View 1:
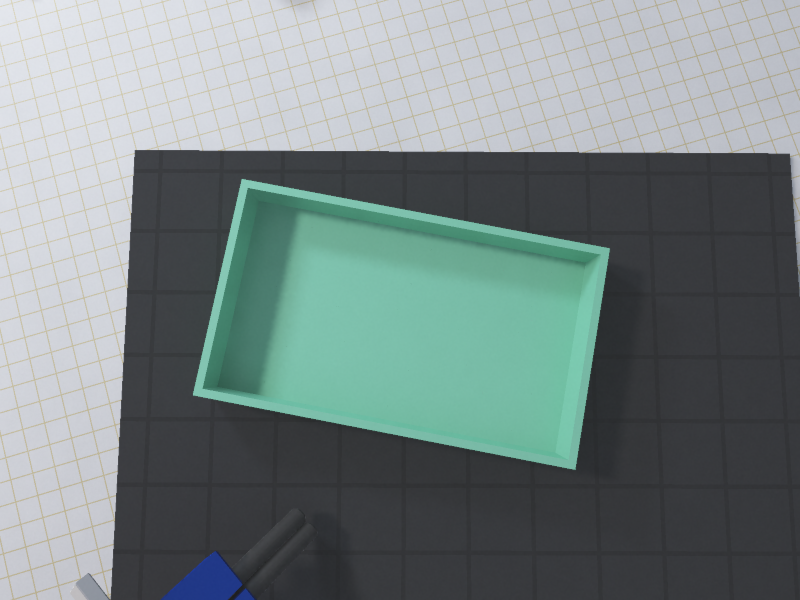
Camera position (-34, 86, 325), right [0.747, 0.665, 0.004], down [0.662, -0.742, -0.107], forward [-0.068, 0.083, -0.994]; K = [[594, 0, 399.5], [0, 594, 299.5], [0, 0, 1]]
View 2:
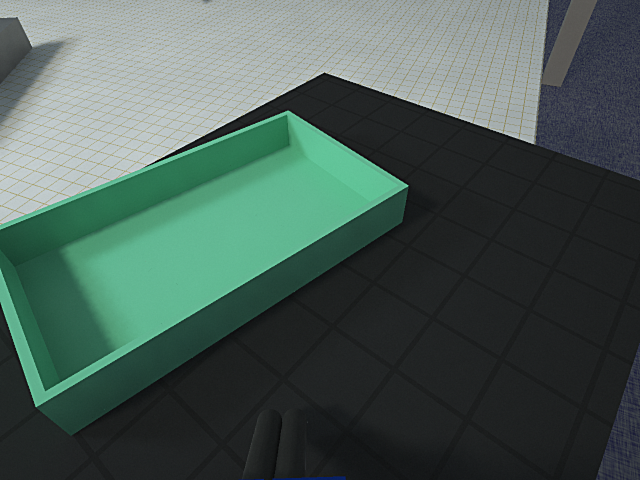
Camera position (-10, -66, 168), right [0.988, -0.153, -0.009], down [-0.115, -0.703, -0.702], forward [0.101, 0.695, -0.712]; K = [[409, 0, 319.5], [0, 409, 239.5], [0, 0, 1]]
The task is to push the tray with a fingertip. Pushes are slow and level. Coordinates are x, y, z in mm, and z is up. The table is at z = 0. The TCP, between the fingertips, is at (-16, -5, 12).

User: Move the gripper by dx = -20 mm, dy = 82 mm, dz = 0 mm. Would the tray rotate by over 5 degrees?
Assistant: No

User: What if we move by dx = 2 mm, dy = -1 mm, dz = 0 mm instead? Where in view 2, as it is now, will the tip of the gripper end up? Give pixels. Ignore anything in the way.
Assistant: (287, 421)

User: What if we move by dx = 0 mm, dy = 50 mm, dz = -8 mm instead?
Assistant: (274, 320)

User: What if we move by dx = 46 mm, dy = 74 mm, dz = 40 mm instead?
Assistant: (365, 199)

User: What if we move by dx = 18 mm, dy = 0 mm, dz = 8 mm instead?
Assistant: (329, 403)

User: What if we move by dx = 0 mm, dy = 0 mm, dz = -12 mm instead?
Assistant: (284, 431)

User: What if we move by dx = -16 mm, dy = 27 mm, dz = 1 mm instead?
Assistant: (239, 358)
